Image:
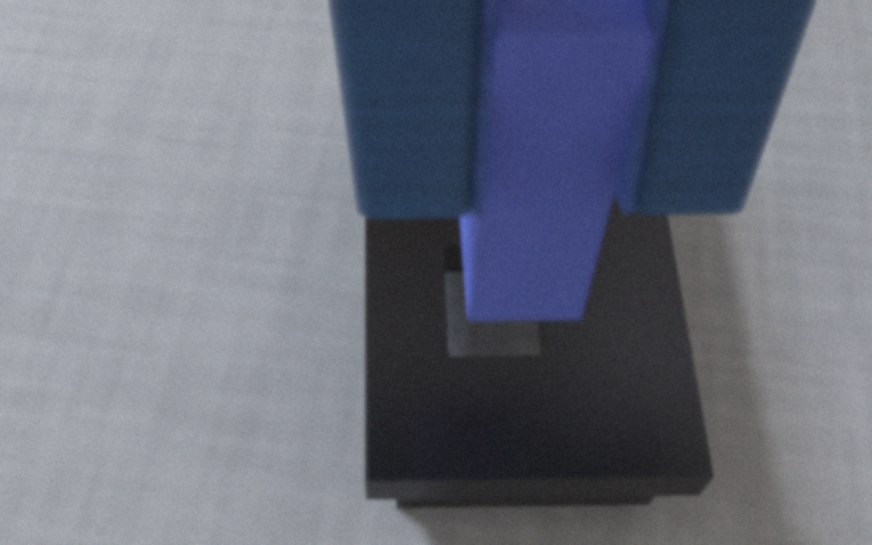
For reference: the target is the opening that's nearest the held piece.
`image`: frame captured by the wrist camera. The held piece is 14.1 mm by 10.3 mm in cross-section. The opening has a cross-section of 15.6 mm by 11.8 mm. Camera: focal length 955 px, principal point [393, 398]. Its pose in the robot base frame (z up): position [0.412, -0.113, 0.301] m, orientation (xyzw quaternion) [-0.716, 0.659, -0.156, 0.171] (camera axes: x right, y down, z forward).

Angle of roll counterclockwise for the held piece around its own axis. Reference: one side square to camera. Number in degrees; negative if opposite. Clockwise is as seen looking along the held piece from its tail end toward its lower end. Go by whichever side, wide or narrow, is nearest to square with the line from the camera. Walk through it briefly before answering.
Across its lower end, its midline runs from [463, 264] to [571, 262]
Square to the camera, that would run from [463, 255] to [571, 271]
So it's rolled about 12° counterclockwise
Answer: 12
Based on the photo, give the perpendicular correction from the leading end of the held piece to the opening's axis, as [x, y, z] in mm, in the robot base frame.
[9.7, 0.5, 0.0]
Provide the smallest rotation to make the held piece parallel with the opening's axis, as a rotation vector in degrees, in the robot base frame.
[1, -6, 0]
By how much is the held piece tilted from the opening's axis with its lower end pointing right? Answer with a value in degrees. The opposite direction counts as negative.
1
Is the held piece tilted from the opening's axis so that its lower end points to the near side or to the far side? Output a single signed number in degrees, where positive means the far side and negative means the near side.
-6
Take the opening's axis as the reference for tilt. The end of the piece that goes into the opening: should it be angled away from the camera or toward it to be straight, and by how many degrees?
Away from the camera, 6°
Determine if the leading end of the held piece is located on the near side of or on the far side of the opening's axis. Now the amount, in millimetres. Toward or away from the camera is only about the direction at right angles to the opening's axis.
Near side, 9.6 mm
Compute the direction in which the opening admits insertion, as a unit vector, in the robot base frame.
[0.00, 0.00, -1.00]
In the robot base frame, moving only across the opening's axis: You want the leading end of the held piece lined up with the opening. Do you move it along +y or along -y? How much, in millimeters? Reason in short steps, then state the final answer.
Move right ≈ -1.6 mm, along [-0.12, -0.99, 0.00]
Move to the far side ≈ 9.6 mm, along [0.99, -0.12, 0.00]
y: -1.6 × -0.99 + 9.6 × -0.12 = 0.4 mm
Answer: +y, 0.4 mm
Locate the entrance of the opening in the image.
[495, 298]
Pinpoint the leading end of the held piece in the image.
[517, 263]
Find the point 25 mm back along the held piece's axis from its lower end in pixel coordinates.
[553, 36]
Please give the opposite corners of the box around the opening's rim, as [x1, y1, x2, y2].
[443, 245, 549, 356]
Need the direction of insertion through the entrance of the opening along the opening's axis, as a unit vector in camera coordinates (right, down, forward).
[0.00, 0.45, 0.89]
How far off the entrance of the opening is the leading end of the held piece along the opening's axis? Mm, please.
21.4 mm
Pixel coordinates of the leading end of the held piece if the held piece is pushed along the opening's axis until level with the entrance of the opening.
[496, 370]
